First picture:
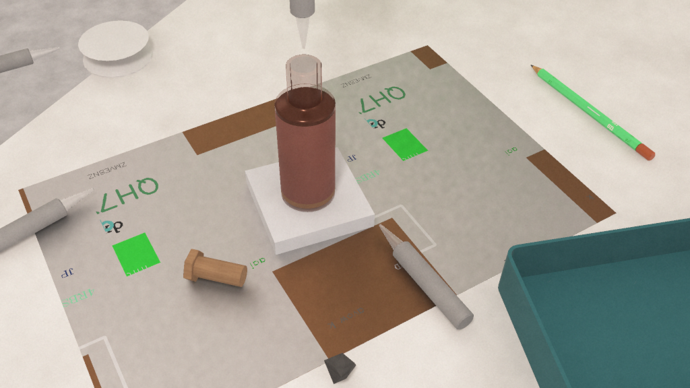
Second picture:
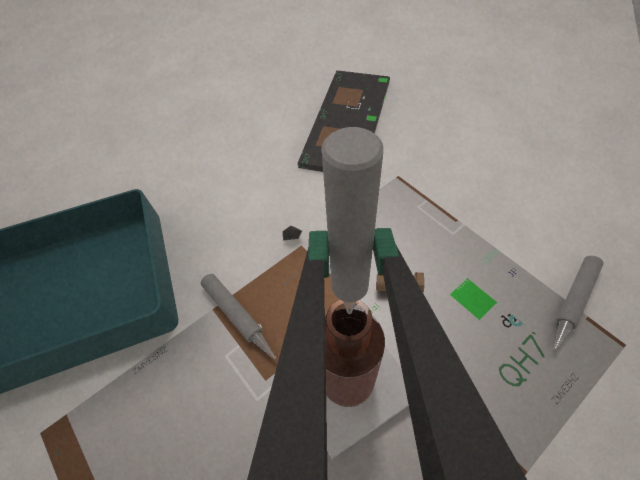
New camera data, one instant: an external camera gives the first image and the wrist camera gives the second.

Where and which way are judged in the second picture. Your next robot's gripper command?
It's lined up and straight, so push it straight in.
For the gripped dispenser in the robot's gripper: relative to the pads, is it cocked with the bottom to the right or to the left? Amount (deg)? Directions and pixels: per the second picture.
right, 1 degree
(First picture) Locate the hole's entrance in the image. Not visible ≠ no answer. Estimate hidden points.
(303, 64)
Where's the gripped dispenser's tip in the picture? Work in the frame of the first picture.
(303, 48)
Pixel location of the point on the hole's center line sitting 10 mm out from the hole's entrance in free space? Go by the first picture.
(303, 51)
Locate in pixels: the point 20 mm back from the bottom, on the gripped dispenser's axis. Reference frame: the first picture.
(302, 21)
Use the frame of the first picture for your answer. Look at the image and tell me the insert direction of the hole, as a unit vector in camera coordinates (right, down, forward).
[-0.01, 0.68, 0.73]
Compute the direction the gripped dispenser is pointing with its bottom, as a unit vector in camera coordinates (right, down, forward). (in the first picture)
[-0.02, 0.68, 0.73]
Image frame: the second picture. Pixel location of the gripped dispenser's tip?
(349, 312)
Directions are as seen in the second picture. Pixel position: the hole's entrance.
(349, 318)
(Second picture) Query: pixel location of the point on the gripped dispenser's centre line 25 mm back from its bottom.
(349, 288)
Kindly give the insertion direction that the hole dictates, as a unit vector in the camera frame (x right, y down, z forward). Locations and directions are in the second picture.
[0.04, 0.53, 0.84]
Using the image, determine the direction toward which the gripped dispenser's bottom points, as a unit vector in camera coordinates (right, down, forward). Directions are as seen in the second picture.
[0.04, 0.54, 0.84]
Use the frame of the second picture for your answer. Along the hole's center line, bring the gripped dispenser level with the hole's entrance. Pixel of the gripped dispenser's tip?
(349, 321)
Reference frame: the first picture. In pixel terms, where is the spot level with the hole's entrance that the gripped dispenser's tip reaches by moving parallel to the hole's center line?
(304, 63)
